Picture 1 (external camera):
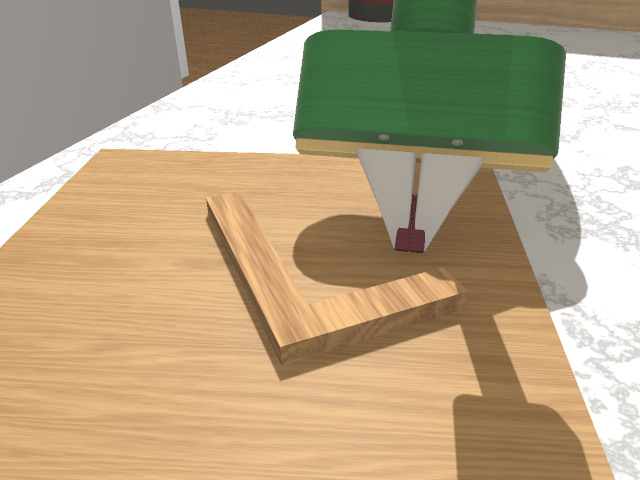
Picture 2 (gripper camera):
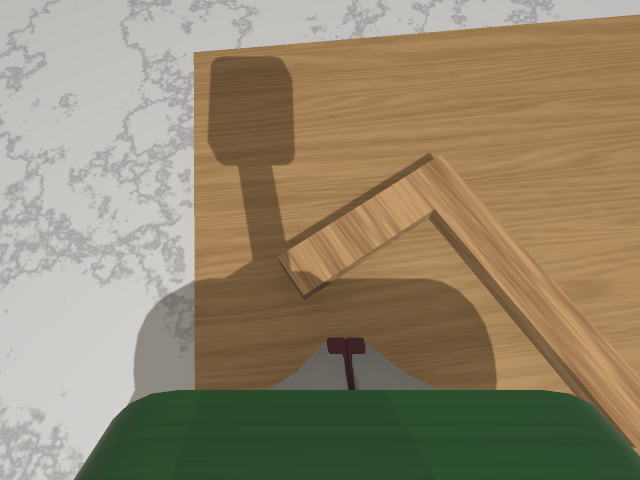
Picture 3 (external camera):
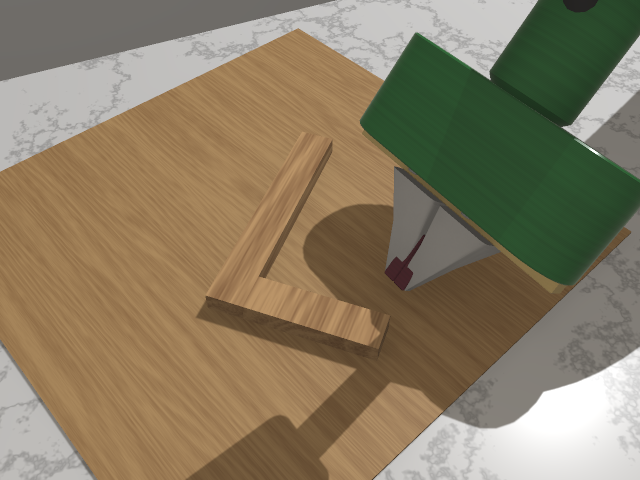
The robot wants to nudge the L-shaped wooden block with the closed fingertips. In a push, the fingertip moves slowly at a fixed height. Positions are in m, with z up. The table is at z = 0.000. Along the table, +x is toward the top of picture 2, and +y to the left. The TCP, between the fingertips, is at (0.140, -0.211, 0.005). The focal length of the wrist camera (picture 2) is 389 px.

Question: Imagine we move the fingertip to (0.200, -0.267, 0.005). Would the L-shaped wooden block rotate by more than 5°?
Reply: Yes

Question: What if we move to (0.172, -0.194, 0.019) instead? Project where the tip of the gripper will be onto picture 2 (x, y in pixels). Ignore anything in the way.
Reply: (301, 254)

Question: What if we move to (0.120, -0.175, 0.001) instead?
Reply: (250, 400)
